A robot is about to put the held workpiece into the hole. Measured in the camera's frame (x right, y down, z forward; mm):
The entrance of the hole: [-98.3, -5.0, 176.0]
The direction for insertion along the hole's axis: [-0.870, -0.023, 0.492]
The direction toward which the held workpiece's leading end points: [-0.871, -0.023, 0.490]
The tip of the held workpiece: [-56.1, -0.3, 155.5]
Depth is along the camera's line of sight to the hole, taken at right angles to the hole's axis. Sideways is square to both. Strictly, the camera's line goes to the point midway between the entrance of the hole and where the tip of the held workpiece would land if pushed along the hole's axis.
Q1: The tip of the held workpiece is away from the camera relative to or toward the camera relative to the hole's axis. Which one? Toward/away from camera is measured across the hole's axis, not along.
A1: Away

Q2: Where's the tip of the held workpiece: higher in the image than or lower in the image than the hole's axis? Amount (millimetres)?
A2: Lower, 3.6 mm

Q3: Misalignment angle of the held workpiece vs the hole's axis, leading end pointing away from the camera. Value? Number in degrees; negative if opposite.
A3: 0
